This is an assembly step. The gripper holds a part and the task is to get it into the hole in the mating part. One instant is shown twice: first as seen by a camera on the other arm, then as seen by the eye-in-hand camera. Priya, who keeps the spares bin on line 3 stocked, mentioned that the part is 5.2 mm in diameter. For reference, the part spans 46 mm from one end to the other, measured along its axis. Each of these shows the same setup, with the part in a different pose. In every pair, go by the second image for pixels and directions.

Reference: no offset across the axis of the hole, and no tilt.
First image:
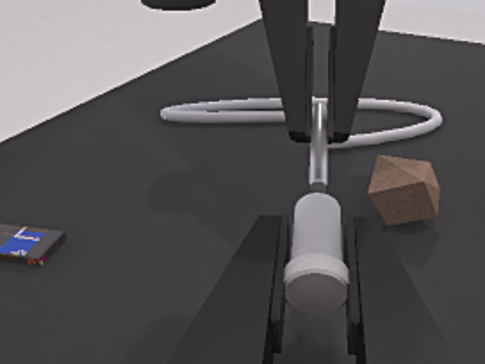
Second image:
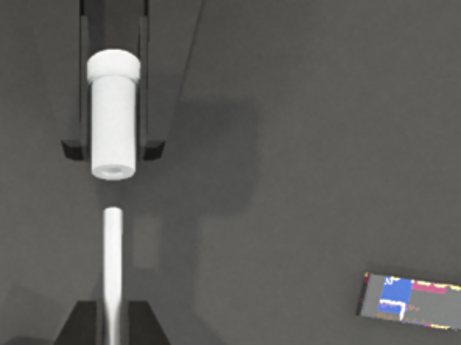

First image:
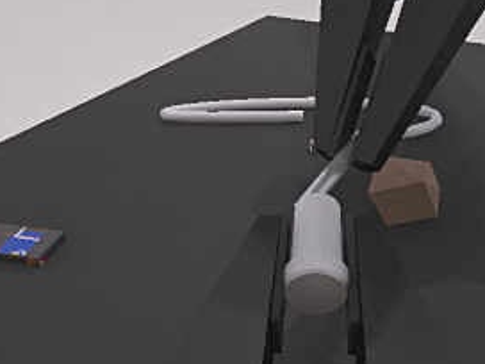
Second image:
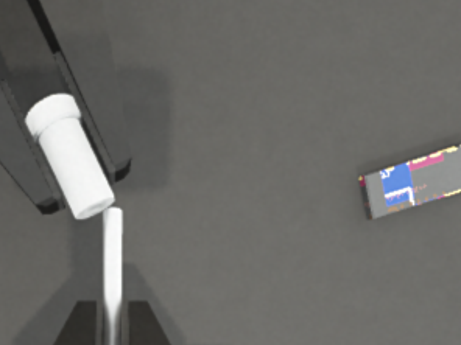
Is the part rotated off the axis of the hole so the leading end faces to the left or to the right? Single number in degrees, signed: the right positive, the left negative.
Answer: 26

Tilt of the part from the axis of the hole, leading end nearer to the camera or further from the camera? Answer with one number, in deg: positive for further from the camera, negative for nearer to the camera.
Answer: 4

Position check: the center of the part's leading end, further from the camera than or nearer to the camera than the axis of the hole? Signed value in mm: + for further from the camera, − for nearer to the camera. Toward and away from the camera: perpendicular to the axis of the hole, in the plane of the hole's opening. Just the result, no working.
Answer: 2

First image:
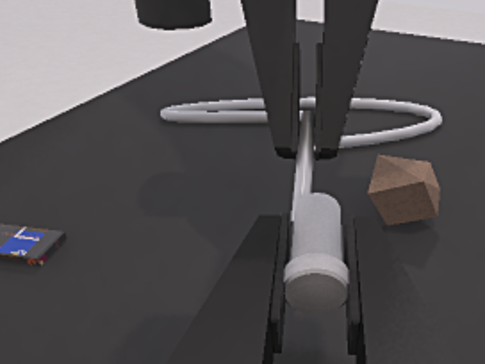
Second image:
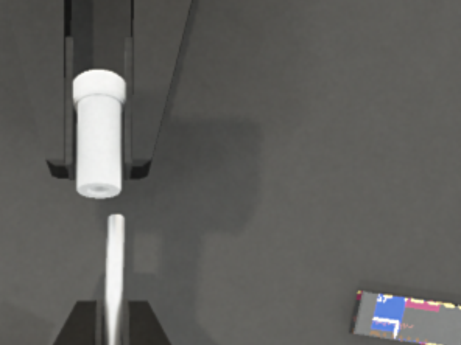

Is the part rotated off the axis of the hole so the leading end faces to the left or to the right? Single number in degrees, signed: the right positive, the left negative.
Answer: 2

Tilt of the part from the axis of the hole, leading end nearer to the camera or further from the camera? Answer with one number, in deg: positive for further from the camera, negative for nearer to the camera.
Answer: 13

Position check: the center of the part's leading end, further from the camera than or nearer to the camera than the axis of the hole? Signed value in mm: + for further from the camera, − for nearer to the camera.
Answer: 9
